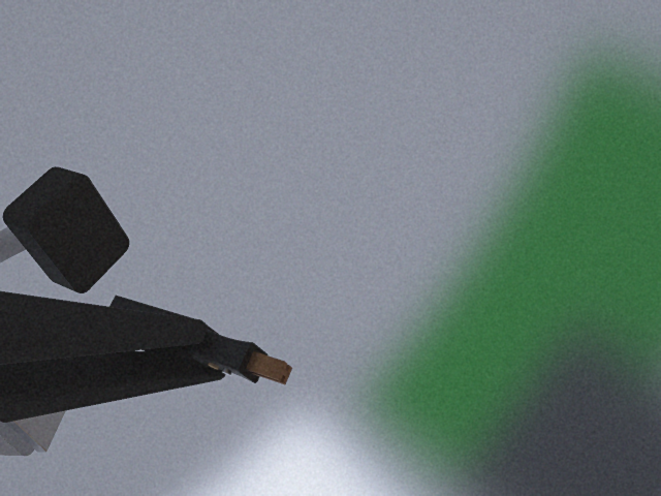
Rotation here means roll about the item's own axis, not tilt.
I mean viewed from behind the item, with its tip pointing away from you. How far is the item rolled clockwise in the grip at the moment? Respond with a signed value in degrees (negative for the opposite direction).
15
